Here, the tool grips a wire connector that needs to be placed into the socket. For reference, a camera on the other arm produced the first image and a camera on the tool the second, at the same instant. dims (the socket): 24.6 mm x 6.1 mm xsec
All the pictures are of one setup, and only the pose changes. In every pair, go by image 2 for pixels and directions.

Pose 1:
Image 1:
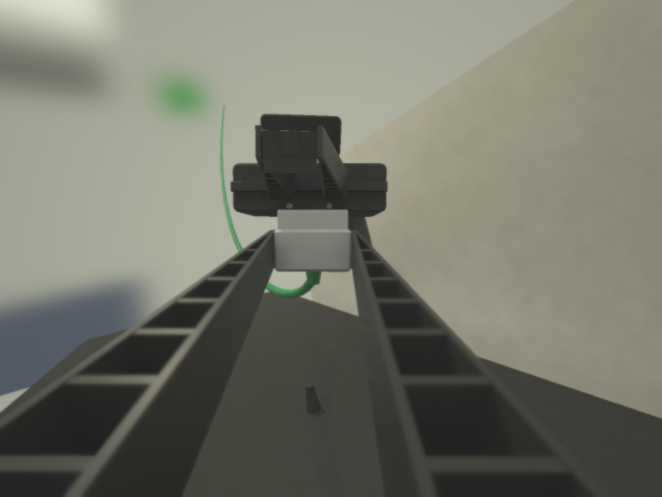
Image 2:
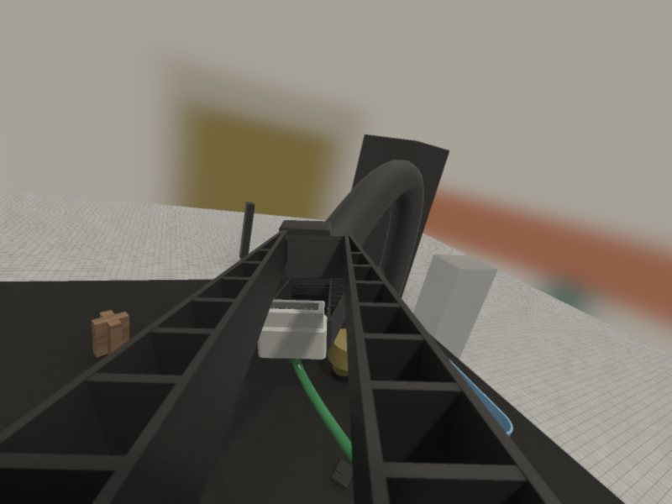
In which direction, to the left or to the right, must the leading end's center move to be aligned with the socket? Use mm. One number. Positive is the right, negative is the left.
-10.2
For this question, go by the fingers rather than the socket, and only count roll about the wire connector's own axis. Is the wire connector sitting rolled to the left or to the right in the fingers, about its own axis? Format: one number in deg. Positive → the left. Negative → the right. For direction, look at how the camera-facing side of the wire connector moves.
-9
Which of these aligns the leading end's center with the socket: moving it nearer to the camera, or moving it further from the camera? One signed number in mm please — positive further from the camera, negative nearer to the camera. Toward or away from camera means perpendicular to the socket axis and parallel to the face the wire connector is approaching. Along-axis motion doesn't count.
8.0
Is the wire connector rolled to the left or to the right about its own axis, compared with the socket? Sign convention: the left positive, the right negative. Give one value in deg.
-9
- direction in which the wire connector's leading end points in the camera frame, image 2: [-0.01, 1.00, 0.01]

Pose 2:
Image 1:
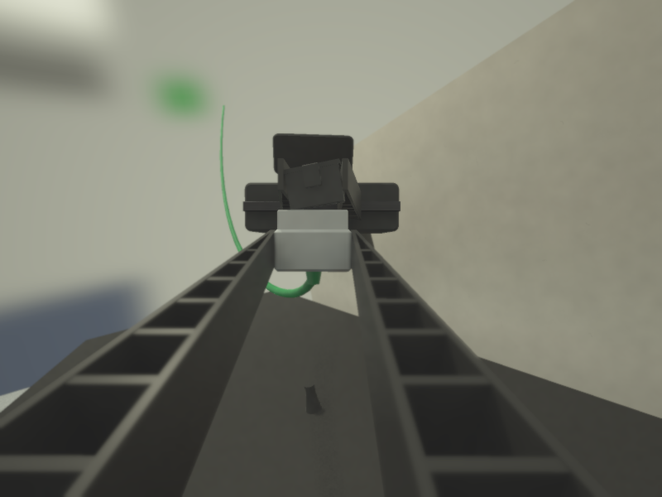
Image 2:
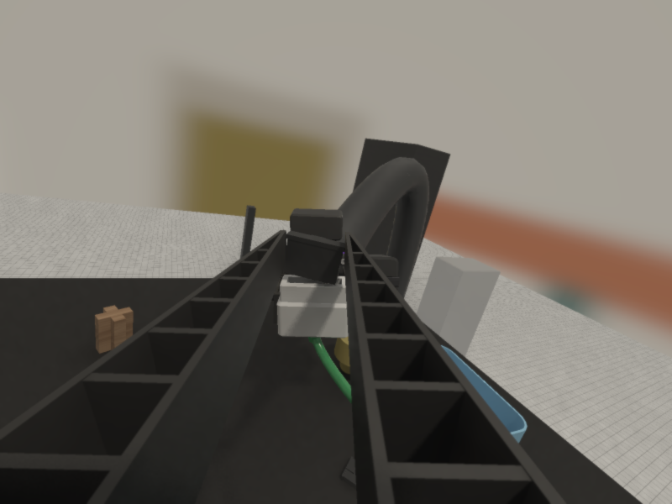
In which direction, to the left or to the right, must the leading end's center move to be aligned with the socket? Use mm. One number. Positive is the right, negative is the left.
2.0
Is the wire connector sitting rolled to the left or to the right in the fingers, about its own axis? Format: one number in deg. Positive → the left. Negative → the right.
9
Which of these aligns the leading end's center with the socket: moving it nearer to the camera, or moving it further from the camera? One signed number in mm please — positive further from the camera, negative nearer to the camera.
0.5
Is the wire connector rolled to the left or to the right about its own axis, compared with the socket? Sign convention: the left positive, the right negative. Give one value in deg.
9
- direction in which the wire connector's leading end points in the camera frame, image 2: [-0.19, 0.92, 0.35]
